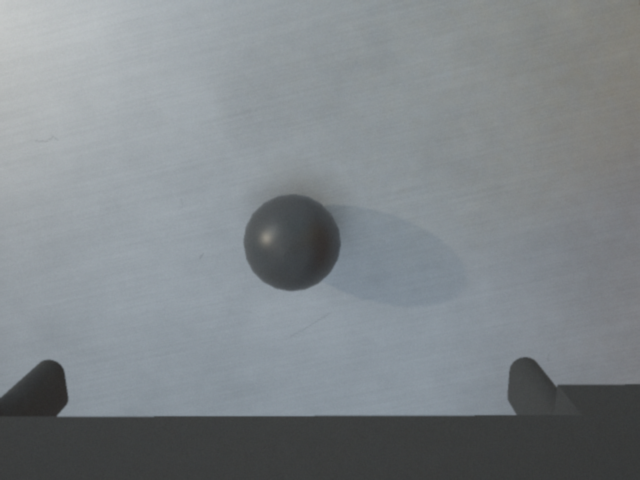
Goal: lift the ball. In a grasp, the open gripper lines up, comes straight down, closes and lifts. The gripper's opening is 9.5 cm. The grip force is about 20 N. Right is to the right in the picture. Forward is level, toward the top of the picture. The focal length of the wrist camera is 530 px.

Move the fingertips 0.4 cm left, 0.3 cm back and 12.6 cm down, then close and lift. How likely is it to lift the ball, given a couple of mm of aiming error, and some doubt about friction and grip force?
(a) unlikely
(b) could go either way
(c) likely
a

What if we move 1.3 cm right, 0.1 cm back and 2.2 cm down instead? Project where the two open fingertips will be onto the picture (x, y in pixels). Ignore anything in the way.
(159, 343) and (529, 341)

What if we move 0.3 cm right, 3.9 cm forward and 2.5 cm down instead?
(113, 185) and (501, 181)

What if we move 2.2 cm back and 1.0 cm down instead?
(99, 439) and (484, 438)
